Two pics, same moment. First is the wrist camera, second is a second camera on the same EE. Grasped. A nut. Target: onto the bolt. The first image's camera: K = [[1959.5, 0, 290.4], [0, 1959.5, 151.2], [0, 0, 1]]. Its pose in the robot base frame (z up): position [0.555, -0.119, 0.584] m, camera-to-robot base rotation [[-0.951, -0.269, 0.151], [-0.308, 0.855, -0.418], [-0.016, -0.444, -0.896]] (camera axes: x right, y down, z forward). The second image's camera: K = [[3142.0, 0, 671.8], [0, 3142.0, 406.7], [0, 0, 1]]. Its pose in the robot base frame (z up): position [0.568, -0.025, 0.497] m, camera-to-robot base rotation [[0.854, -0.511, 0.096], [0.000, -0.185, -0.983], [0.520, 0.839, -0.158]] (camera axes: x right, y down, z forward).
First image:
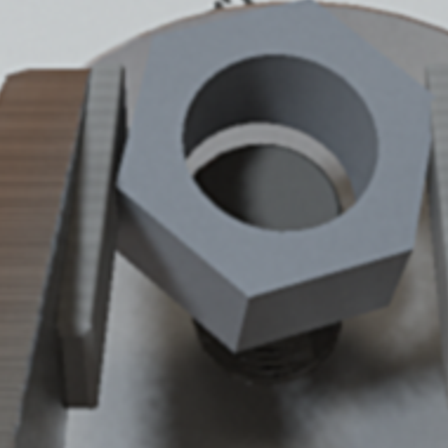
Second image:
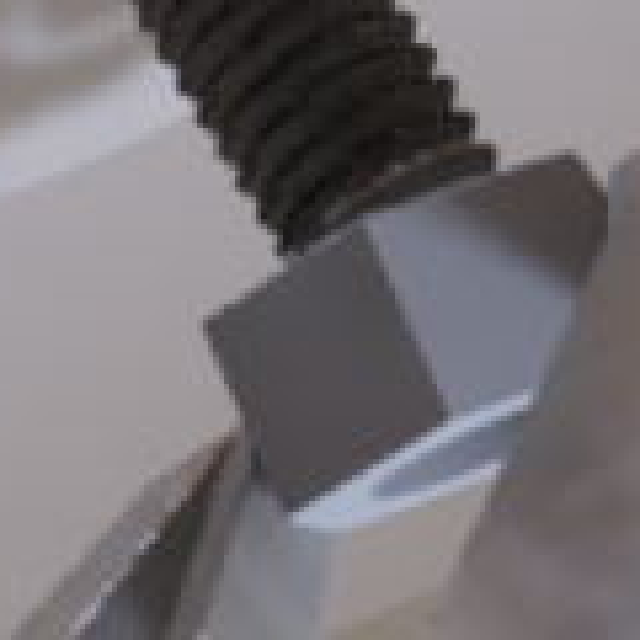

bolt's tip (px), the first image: (259, 214)
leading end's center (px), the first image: (264, 206)
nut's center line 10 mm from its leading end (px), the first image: (280, 142)
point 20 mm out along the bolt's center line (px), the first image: (249, 78)
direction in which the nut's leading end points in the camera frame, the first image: [-0.11, 0.44, 0.89]
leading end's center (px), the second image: (407, 250)
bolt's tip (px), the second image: (398, 221)
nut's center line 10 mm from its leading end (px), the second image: (491, 438)
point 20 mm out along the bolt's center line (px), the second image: (614, 574)
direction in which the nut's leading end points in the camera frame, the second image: [-0.41, -0.90, 0.13]
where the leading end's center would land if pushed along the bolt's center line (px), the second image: (392, 225)
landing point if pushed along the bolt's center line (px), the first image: (265, 214)

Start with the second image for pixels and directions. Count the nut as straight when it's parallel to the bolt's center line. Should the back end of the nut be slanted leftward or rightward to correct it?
It should be slanted rightward.

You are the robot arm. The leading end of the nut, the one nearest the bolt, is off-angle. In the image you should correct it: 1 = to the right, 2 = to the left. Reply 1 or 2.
2

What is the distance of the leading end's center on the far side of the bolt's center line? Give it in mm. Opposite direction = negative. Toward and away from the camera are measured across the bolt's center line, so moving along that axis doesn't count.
0.1

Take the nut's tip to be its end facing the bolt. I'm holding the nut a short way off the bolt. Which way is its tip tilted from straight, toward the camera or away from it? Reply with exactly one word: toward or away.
toward

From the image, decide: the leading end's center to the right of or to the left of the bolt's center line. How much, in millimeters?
left, 0.4 mm

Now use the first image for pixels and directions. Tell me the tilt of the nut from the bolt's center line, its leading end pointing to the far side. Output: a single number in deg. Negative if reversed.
1
